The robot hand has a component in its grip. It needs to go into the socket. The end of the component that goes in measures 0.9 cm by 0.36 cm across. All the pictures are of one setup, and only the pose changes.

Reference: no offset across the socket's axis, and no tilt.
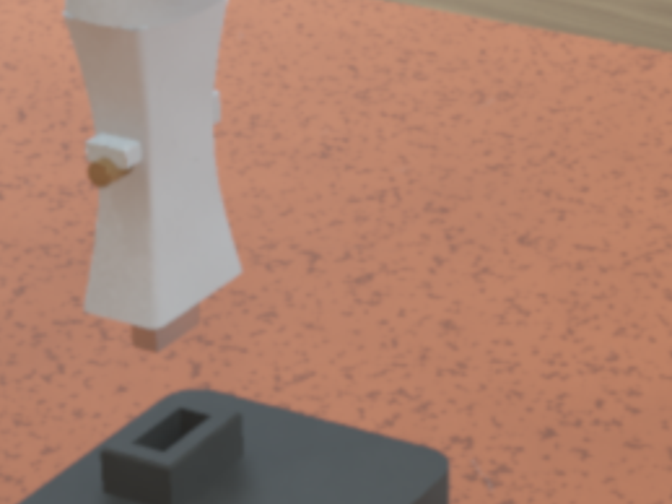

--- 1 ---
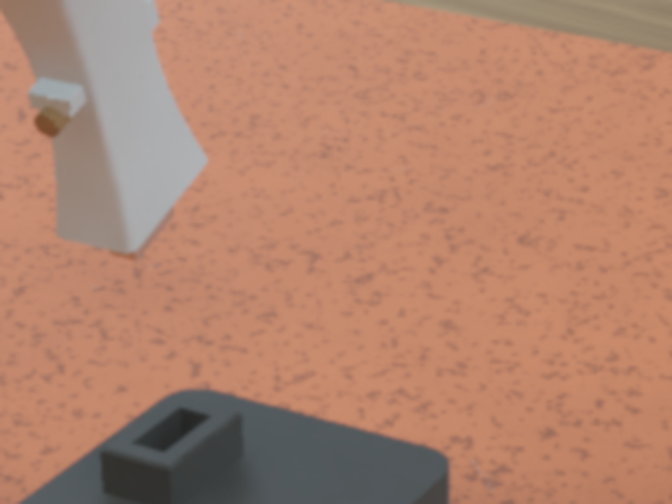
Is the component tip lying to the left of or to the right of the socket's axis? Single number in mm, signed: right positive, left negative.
-2.0
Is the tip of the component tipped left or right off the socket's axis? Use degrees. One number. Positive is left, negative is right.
-9
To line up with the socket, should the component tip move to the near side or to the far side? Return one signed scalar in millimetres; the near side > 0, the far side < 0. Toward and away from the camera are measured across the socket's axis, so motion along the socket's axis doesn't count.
+4.7
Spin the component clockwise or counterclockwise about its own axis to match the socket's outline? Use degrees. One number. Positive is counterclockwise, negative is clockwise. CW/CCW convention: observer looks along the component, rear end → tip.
-3
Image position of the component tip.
[143, 235]

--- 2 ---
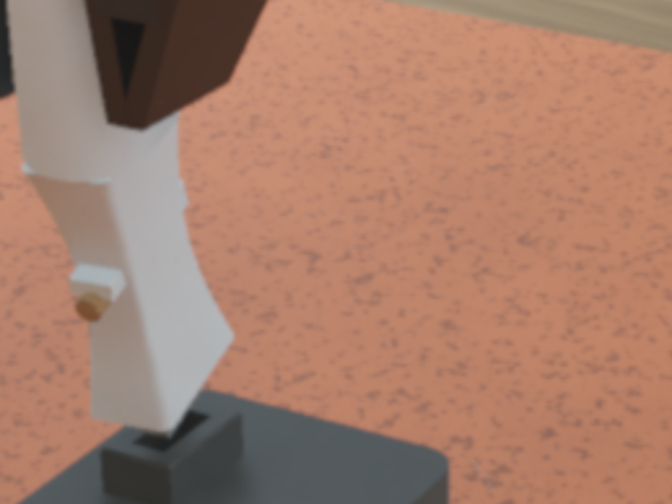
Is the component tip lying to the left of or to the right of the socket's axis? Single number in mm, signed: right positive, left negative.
+0.2
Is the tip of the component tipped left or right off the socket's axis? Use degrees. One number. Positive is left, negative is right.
-8
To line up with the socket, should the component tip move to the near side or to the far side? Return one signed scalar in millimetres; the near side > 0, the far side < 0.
0.0
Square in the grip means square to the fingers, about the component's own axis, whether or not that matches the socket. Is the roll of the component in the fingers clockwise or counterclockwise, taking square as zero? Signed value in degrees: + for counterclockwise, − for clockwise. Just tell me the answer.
+7
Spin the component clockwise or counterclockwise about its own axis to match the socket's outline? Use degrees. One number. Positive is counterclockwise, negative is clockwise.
-7
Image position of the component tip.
[172, 412]

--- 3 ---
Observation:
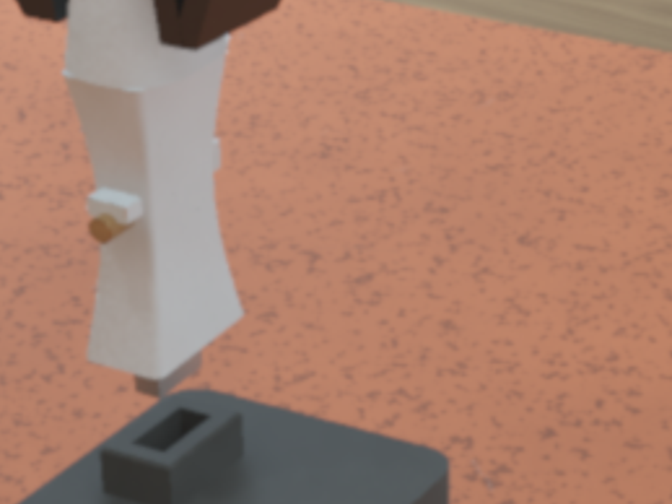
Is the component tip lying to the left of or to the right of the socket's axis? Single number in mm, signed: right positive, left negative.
0.0
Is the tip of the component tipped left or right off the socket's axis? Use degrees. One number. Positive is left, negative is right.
-1
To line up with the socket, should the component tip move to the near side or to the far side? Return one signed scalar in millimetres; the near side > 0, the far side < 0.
0.0
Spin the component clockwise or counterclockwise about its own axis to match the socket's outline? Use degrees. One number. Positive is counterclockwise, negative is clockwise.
0
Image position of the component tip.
[169, 379]

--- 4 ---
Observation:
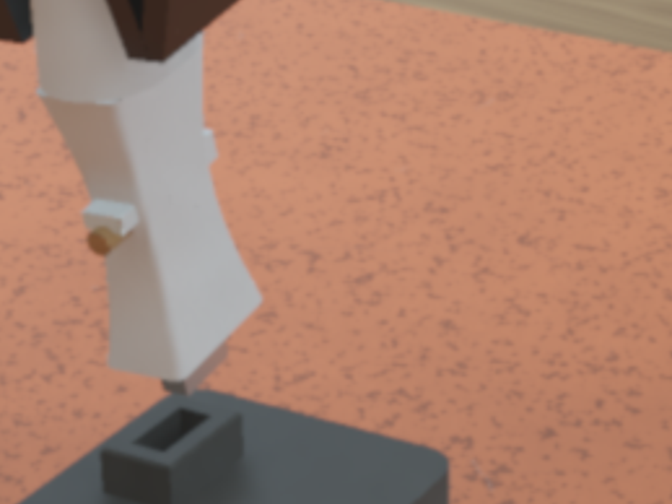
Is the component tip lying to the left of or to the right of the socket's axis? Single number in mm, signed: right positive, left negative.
+3.3
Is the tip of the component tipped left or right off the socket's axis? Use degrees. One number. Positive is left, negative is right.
-9
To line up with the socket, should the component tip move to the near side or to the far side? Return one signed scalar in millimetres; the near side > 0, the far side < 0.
-2.6
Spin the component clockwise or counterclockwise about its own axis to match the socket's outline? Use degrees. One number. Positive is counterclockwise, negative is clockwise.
0
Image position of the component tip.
[196, 374]

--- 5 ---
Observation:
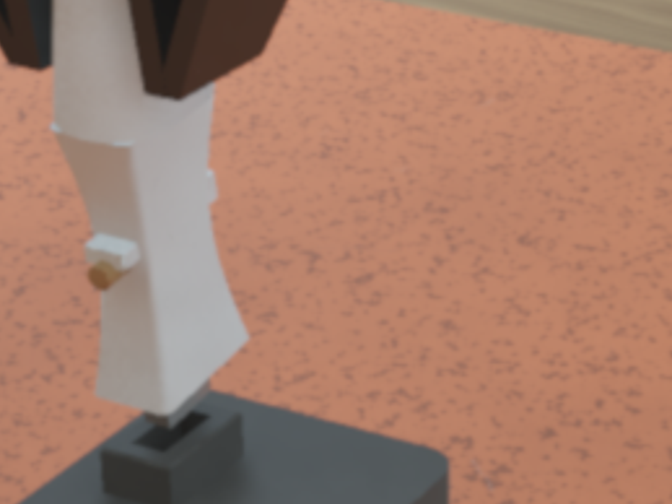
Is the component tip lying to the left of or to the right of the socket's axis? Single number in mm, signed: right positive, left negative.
+1.0
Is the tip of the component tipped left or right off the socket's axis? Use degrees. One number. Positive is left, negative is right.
-4
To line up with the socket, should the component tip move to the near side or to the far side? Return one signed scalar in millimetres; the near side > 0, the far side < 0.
+1.9
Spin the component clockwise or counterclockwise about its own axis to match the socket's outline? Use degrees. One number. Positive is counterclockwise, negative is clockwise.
0
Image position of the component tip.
[179, 406]

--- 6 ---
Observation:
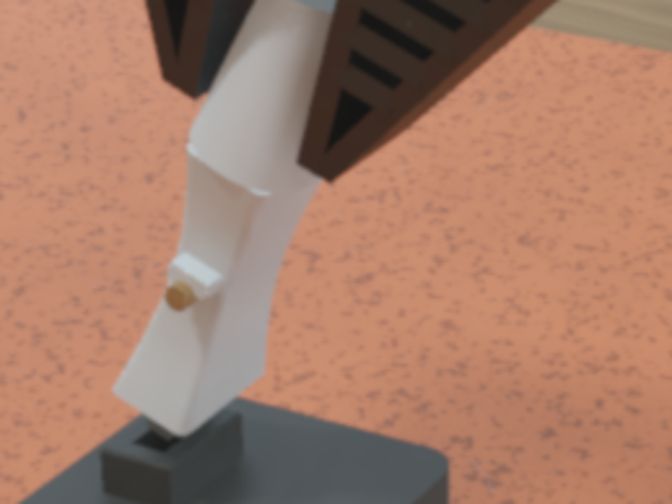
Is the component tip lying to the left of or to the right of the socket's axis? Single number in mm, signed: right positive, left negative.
+0.8
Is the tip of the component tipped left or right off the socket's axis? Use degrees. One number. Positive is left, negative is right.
+16
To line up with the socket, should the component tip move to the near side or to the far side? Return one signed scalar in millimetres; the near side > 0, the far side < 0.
+1.1
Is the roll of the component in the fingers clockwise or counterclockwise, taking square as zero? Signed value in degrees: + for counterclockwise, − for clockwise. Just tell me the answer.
0
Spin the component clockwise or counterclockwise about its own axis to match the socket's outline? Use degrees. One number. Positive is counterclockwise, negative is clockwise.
0
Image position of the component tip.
[178, 417]

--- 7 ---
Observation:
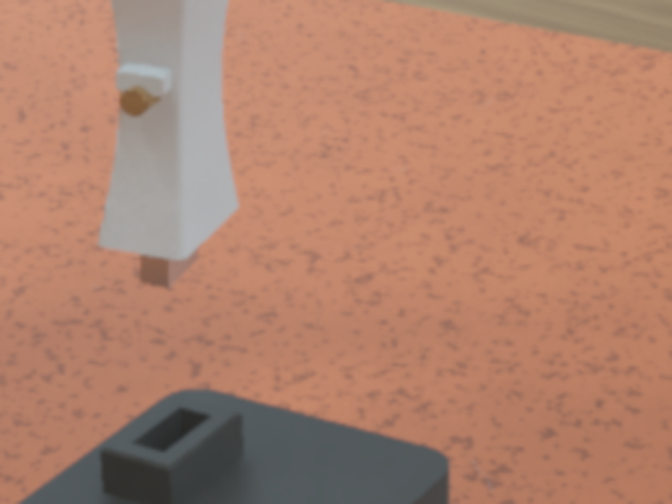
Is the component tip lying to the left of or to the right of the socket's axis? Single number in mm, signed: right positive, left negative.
+0.7
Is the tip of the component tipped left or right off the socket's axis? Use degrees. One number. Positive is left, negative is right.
+3
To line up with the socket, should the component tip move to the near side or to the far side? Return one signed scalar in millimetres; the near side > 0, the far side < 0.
+1.9
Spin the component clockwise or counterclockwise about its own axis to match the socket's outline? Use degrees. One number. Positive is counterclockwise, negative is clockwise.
-12
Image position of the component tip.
[169, 272]
